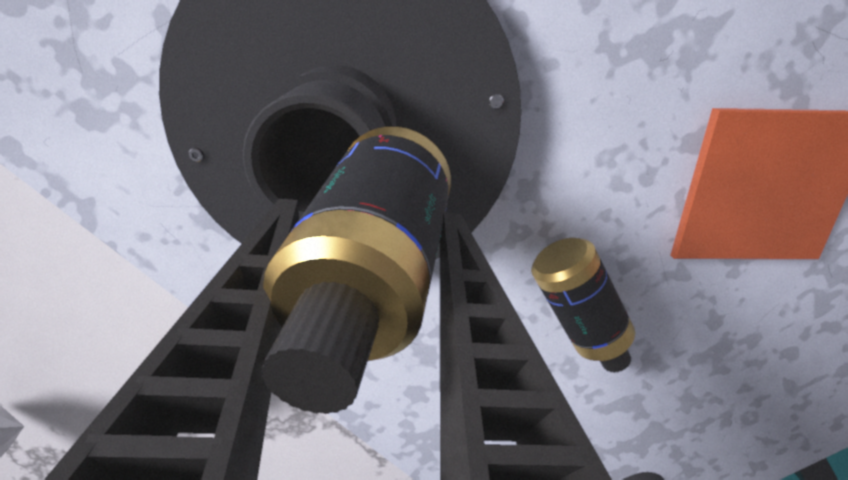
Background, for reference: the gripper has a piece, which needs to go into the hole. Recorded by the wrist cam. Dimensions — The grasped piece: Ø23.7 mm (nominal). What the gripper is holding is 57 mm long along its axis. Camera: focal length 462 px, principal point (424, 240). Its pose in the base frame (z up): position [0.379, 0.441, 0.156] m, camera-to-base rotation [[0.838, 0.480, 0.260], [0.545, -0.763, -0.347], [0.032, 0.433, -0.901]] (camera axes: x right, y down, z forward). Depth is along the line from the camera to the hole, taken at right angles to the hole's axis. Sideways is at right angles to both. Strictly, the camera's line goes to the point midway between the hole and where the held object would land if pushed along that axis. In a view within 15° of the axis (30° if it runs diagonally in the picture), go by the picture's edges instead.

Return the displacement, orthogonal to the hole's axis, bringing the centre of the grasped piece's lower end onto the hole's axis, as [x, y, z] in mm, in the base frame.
[-16.7, -9.3, 0.0]
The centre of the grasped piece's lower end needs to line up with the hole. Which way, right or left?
left
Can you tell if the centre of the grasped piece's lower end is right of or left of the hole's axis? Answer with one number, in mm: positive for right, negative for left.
18
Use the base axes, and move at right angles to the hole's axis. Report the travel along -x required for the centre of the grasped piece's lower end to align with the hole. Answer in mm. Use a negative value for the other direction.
17
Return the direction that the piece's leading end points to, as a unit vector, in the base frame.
[0.07, 0.22, -0.97]
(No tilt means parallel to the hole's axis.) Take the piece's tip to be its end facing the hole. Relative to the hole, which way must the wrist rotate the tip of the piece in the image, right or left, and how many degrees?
Left, 6.2 degrees
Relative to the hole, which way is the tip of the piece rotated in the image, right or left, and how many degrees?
Right, 6.2 degrees
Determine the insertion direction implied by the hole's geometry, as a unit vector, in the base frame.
[0.00, 0.00, -1.00]
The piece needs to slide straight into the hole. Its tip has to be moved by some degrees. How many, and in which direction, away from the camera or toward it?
11.5 degrees, away from the camera.
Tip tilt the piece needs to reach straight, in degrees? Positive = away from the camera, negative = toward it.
+11.5°
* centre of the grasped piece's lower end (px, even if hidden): (398, 175)
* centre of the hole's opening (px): (313, 165)
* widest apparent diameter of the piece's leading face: 90 px
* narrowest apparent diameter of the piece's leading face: 79 px
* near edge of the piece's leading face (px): (412, 136)
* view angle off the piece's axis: 28.4°
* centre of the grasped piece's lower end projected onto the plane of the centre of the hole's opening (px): (398, 170)
